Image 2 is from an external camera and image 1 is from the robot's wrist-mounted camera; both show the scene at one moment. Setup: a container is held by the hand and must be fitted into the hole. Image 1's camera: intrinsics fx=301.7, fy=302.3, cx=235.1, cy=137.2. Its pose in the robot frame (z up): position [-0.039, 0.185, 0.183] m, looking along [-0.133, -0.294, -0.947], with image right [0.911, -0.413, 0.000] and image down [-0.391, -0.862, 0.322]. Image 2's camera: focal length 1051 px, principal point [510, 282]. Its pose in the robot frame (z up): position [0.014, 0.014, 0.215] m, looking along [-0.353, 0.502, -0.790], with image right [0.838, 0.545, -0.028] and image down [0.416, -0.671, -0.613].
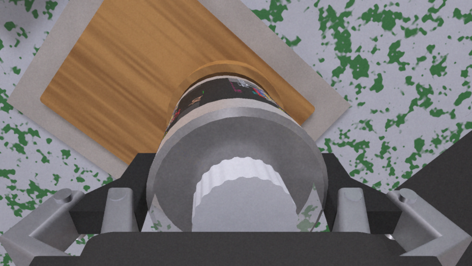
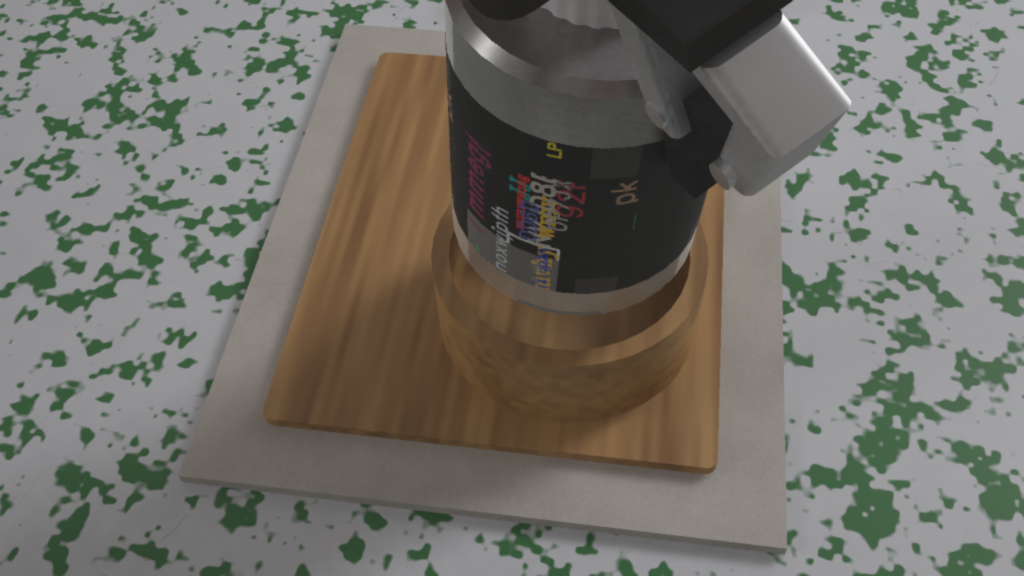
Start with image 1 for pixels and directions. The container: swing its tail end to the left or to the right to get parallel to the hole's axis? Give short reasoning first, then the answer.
Leading end at [225, 129]
50 mm back along its center line: [234, 172]
If it were straight, that would be at [220, 172]
The difference has a component of 13.8 px to the right
At about 2.95 px/mm, that's 13.8 / 2.95 = 4.7 mm
Its tail end leans asin(4.7 / 50) = 5° that way, so its leading end points to the left
Answer: left
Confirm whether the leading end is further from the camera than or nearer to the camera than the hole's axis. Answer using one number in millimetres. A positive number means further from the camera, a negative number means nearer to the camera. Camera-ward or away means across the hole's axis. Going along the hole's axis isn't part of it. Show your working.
Image 1: leading end at [225, 129], hole at [226, 124]
Image 2: leading end at [573, 217], hole at [569, 250]
Let g be the gap along the axis, d the offset away from image 1's camera, and s the offset to the right in image 1
s ≈ -0.1 mm
In image 1 it looks 2.3 mm out along the axis: 0.28 g + 0.96 d = 2.3
In image 2 it looks 7.2 mm out along the axis: 0.64 g - 0.38 d - 0.67 s = 7.2
Solving: g = 10.7 mm, d = -0.7 mm
Answer: -0.7
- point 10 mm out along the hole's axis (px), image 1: [225, 130]
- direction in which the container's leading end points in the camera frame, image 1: [-0.09, -0.32, 0.94]
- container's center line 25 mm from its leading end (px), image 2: [582, 142]
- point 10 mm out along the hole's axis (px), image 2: [569, 221]
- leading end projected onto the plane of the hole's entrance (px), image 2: [572, 248]
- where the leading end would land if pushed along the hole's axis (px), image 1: [226, 123]
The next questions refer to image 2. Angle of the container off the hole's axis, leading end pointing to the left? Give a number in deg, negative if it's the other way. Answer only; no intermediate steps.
+3
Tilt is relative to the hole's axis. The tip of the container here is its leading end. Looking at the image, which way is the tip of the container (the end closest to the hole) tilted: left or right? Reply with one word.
left
